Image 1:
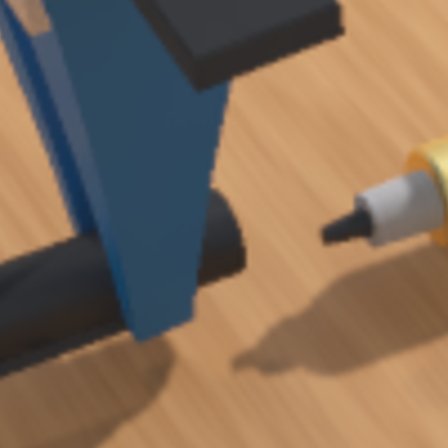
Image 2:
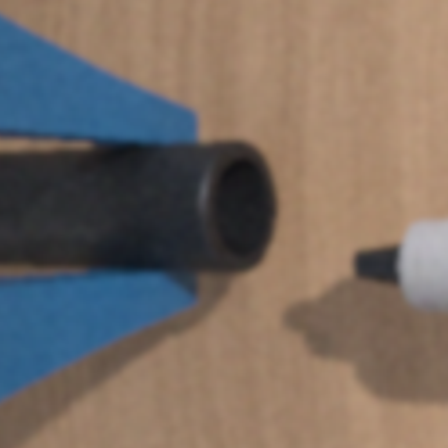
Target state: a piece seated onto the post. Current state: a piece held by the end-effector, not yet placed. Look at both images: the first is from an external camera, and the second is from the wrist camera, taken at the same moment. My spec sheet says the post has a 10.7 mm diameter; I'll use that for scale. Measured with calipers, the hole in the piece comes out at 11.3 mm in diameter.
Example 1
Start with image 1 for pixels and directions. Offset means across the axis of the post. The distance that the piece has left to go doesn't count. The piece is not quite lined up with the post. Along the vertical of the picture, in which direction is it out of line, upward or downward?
Upward
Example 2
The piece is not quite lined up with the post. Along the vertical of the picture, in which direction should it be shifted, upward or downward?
Downward
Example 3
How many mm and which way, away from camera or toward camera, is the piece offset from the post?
2.2 mm away from the camera.
